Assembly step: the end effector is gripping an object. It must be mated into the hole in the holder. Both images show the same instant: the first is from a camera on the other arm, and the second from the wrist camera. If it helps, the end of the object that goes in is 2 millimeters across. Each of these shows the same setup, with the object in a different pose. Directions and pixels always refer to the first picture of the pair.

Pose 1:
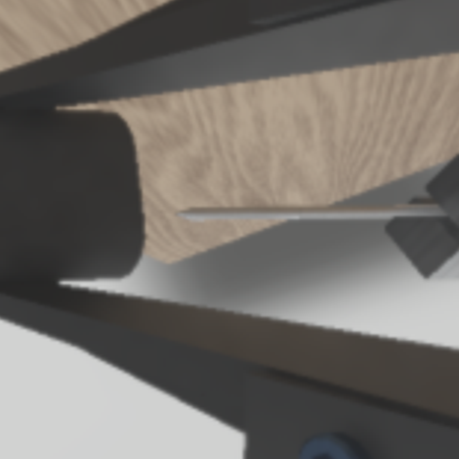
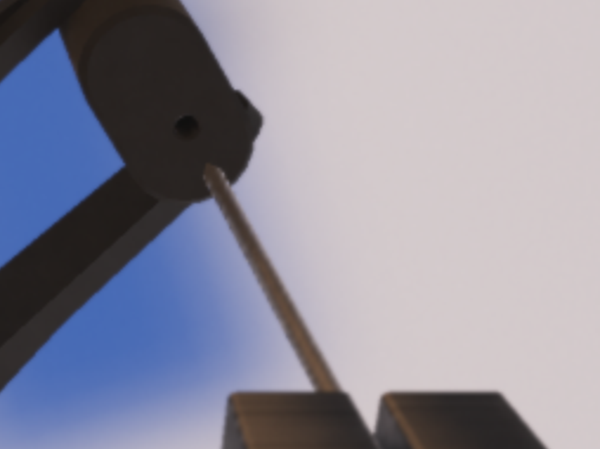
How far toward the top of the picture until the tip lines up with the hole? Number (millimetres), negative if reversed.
0.0

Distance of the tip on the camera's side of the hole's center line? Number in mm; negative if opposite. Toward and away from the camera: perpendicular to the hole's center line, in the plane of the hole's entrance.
0.0

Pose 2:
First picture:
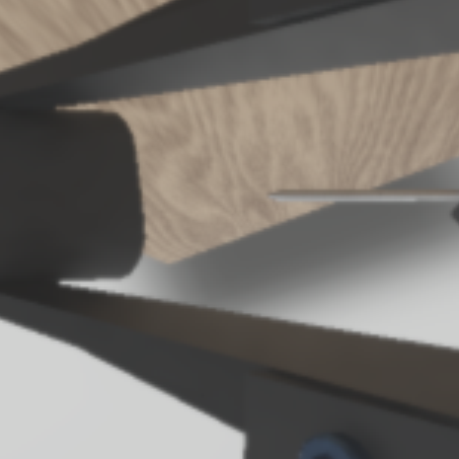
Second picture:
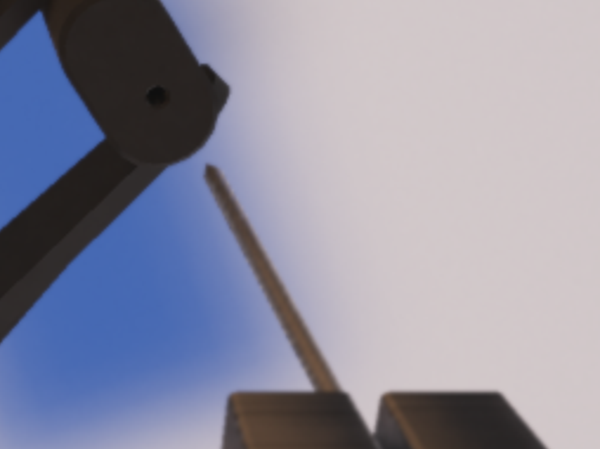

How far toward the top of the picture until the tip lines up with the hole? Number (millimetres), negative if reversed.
-2.7

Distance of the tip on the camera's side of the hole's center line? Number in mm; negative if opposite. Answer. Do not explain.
-2.1

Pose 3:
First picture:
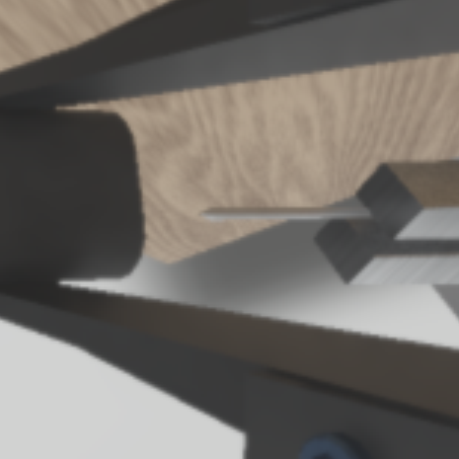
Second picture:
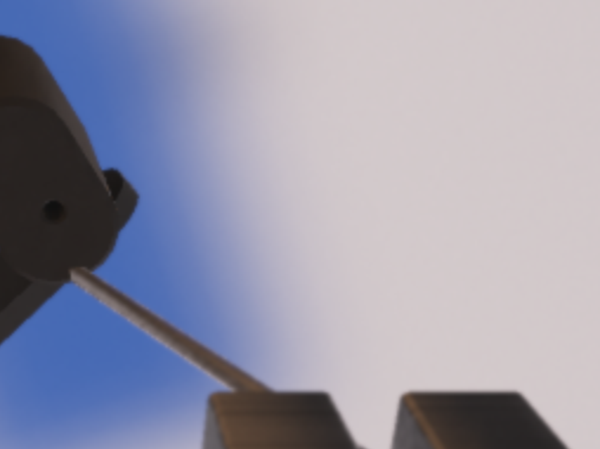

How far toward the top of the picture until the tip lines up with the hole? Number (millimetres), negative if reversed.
0.0

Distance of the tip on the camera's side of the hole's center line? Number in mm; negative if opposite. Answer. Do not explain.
0.0

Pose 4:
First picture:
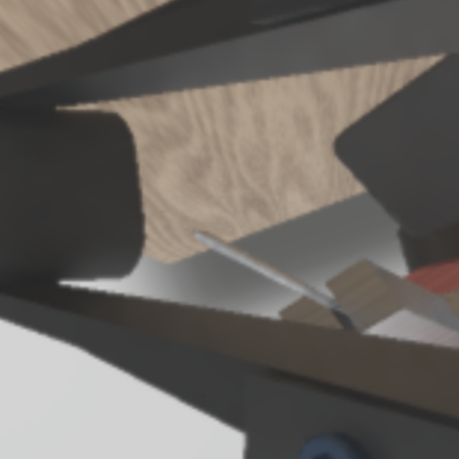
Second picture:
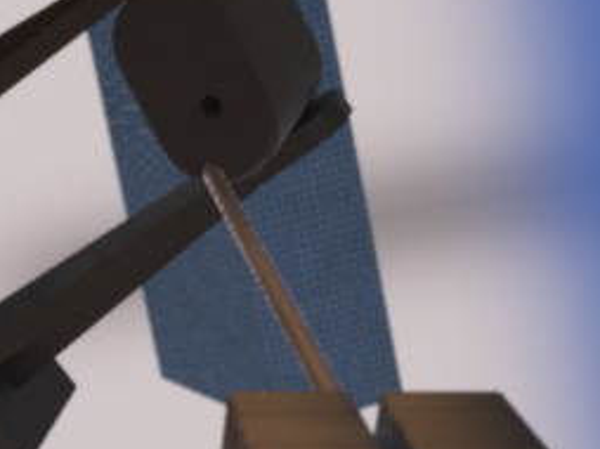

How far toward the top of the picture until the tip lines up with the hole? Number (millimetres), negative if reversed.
2.7

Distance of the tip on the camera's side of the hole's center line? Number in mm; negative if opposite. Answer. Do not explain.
-3.3
